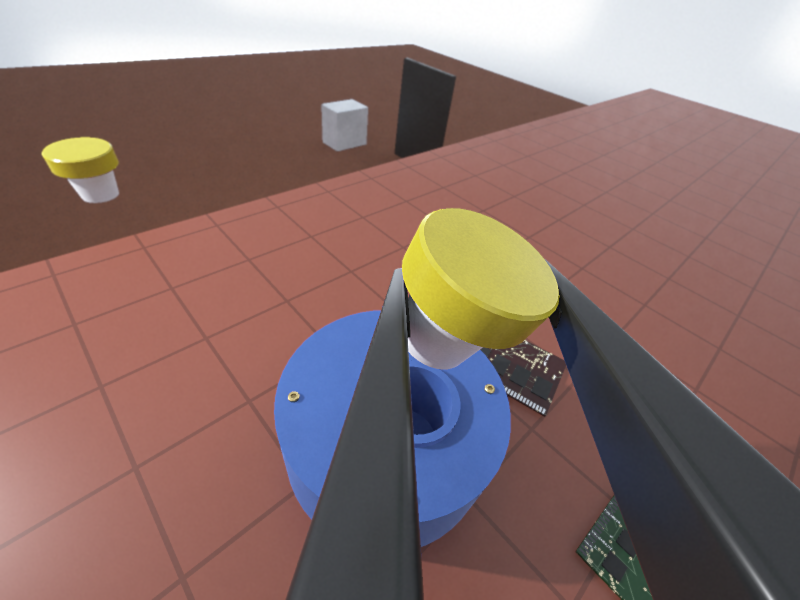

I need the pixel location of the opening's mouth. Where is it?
(414, 398)
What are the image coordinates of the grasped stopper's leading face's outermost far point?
(439, 313)
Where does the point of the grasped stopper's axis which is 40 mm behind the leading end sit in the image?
(492, 257)
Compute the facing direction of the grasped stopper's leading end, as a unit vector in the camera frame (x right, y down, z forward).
[-0.36, 0.63, 0.68]
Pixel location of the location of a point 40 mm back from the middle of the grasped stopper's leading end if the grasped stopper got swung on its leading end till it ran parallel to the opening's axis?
(457, 247)
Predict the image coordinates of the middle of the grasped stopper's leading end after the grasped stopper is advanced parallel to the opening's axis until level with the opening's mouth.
(417, 393)
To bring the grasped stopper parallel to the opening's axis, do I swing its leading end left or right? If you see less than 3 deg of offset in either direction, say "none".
right
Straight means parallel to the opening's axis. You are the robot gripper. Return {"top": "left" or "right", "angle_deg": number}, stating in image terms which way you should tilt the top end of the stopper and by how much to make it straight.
{"top": "left", "angle_deg": 15}
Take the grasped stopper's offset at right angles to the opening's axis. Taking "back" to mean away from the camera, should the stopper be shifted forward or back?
forward
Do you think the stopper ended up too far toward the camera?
No
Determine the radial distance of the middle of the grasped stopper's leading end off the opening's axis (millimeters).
2.8 mm
